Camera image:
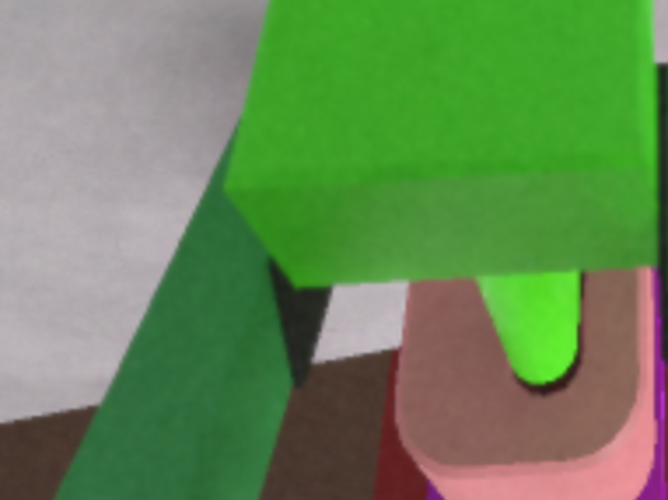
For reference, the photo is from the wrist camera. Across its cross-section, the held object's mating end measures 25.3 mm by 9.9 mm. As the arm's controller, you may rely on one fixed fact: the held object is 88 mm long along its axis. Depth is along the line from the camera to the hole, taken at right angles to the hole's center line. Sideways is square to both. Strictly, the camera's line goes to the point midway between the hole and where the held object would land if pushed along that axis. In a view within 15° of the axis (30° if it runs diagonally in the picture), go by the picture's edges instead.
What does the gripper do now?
It's lined up and straight, so slide it straight in.
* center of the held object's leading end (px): (545, 282)
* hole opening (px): (548, 293)
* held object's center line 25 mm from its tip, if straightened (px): (527, 221)
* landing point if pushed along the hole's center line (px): (548, 294)
